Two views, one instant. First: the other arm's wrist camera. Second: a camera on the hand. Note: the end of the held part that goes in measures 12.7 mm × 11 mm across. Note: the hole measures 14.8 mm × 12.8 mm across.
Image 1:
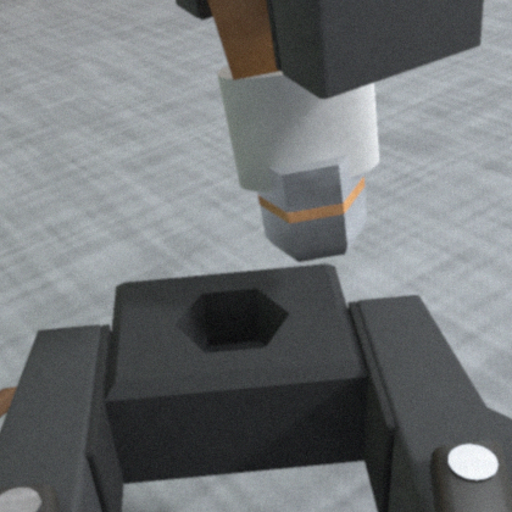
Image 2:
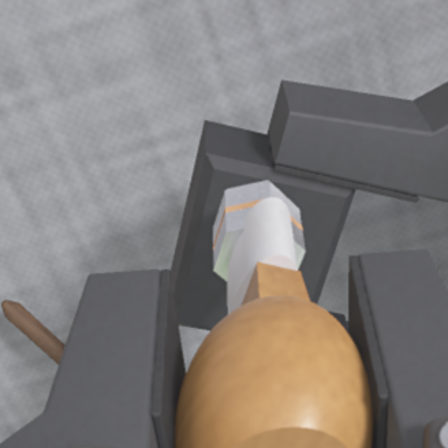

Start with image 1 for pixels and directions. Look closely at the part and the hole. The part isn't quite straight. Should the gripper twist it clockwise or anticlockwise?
anticlockwise
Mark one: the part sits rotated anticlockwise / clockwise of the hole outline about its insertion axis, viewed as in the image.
clockwise
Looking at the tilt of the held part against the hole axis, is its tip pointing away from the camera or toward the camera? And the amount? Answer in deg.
Away, 1 degree
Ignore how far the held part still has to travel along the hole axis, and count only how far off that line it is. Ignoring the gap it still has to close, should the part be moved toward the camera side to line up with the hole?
Yes
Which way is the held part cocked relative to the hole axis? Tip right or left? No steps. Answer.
Right
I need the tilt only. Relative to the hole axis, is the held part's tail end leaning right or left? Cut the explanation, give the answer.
Left
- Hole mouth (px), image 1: (232, 319)
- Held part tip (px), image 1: (317, 237)
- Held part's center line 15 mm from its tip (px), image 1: (302, 123)
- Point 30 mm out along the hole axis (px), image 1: (210, 83)
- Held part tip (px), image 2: (255, 213)
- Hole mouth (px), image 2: (261, 260)
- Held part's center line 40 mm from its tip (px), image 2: (270, 407)
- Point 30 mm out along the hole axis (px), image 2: (277, 369)
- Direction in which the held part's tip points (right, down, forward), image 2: [-0.07, -0.65, 0.76]
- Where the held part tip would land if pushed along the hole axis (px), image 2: (252, 190)
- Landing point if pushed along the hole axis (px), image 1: (317, 291)
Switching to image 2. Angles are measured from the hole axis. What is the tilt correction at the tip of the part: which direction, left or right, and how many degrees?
Left, 2°
